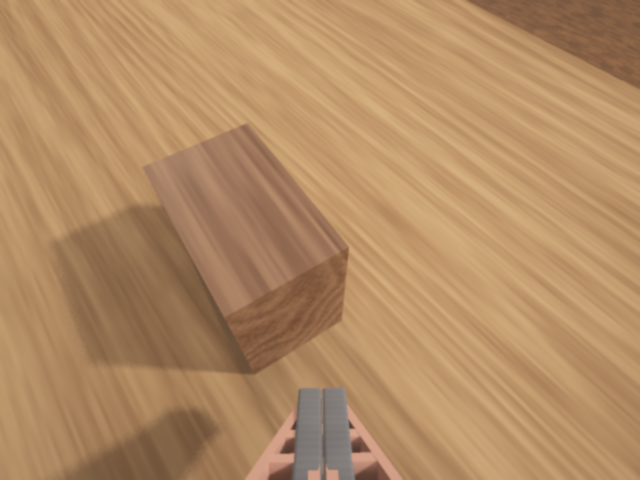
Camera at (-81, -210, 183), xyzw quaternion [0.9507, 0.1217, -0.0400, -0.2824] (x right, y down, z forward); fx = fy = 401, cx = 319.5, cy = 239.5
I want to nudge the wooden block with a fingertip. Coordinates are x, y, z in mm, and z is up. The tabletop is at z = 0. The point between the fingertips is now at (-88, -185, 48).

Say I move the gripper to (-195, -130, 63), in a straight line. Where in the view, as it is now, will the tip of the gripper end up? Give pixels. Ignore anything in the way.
(97, 181)

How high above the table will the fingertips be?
63 mm

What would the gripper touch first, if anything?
The wooden block

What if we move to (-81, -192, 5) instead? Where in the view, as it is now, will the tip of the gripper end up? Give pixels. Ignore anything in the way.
(334, 447)

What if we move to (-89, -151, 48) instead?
(343, 305)
